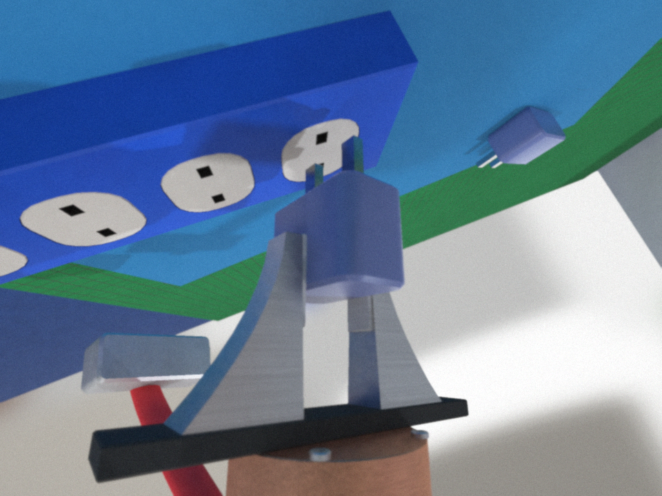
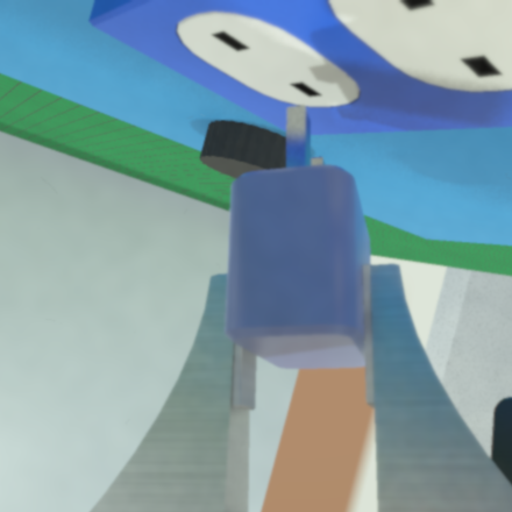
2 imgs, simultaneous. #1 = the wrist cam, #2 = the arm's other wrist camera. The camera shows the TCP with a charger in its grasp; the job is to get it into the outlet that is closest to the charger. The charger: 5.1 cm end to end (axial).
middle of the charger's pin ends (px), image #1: (331, 154)
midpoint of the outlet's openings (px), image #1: (320, 154)
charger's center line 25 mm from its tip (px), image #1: (332, 219)
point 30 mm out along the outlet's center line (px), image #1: (347, 218)
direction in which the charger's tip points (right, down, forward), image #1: [0.00, -0.96, 0.29]
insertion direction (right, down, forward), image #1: [-0.36, -0.90, 0.25]
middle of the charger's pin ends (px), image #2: (308, 139)
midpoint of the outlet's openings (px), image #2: (270, 67)
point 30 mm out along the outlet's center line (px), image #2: (234, 200)
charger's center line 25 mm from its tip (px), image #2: (308, 239)
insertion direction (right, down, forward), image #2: [0.26, -0.97, 0.03]
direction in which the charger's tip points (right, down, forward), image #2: [0.00, -0.96, 0.29]
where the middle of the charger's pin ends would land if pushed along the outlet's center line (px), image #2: (320, 98)
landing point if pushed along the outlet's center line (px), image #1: (321, 131)

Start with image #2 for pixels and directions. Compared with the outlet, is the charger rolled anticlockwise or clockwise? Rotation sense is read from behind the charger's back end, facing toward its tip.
clockwise

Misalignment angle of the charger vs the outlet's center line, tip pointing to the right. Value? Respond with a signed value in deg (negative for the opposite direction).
-13

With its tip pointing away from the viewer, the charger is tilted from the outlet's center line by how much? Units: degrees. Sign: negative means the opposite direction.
17

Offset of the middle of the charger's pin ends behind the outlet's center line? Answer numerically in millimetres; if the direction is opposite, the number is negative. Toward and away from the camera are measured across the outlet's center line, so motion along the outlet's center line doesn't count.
9.2
